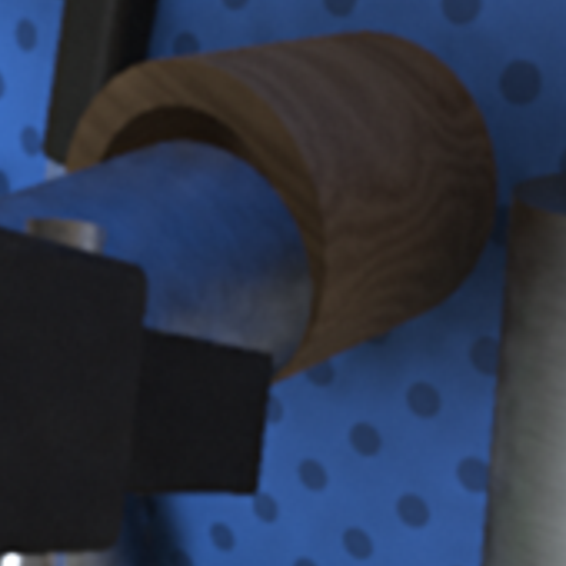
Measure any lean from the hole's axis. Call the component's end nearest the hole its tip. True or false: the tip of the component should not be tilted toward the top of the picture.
True
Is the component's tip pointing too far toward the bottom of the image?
No
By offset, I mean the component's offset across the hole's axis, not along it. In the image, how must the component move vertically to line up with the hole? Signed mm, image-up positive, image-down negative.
+4.8 mm
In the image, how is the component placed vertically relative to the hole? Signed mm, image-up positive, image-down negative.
-4.8 mm
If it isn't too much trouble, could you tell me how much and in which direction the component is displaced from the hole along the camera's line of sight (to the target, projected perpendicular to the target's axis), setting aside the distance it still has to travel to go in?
7.4 mm toward the camera
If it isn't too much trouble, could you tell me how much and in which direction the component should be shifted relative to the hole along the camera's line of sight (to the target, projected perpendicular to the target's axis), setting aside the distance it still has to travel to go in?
7.4 mm away from the camera
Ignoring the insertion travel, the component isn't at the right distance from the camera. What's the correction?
Move it farther from the camera.
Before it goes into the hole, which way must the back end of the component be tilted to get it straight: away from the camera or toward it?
The back end must be tilted 6.9° away from the camera.
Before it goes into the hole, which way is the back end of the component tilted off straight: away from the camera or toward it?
The back end is tilted 6.9° toward the camera.
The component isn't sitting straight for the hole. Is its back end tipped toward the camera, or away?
Toward
